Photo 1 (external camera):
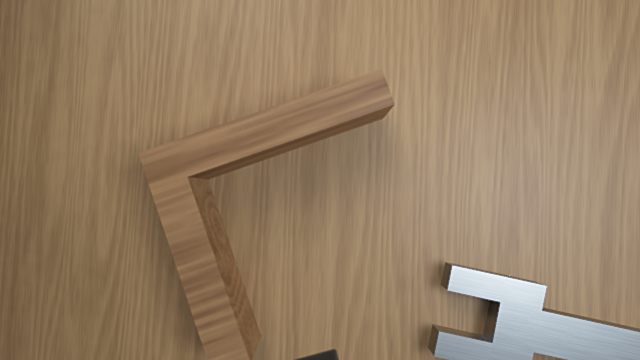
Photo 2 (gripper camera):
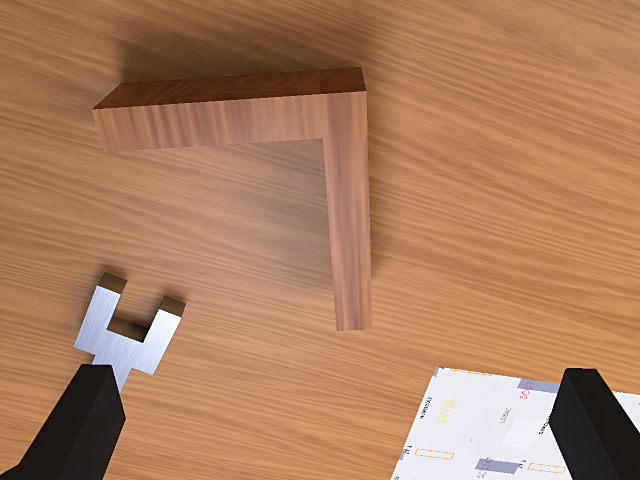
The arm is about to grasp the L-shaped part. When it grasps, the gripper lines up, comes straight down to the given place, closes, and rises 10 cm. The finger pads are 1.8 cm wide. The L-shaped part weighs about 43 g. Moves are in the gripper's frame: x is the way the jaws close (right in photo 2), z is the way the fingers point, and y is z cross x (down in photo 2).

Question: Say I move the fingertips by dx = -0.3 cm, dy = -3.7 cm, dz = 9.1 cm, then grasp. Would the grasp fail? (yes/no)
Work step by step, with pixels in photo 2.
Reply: Open fingertips: [176, 112] and [477, 114]
Their height above the table: 1.8 cm
Way in: a finger hits the L-shaped part at [165, 103].
Answer: yes
